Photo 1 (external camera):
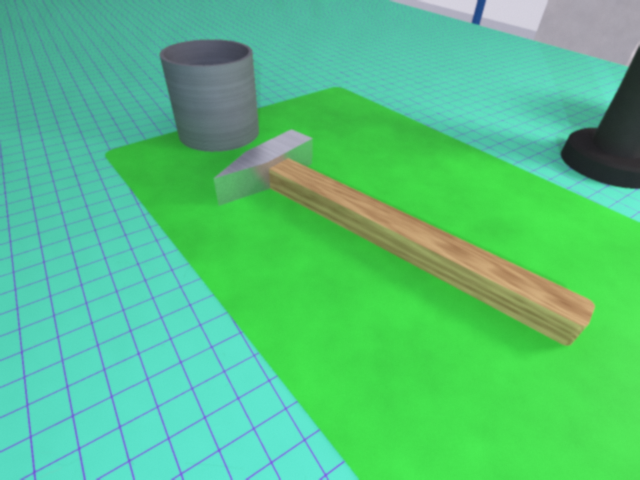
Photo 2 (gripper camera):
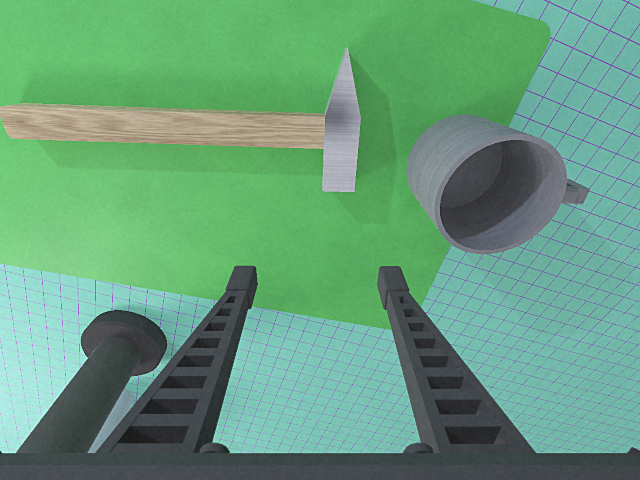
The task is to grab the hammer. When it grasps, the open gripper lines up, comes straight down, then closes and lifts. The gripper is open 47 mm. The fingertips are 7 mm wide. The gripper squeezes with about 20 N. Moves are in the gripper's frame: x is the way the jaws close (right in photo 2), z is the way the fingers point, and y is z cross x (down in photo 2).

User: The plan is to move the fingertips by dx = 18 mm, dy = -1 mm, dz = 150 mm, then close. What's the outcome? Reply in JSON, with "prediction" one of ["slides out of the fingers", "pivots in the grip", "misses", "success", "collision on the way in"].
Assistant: {"prediction": "misses"}
